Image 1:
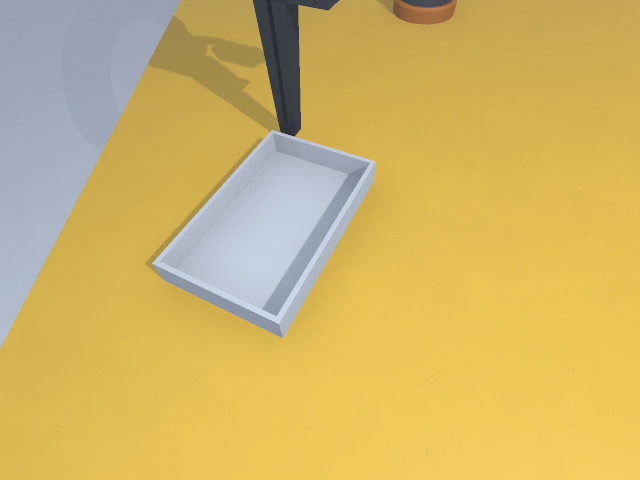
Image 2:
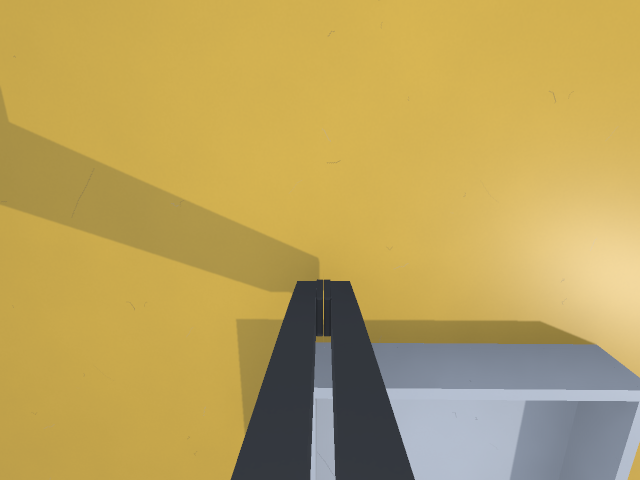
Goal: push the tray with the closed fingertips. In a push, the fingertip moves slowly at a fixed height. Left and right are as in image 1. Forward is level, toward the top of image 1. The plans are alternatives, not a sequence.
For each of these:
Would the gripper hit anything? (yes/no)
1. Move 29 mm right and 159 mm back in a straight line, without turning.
yes
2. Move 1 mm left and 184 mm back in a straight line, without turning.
yes
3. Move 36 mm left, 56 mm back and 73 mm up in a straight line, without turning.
no
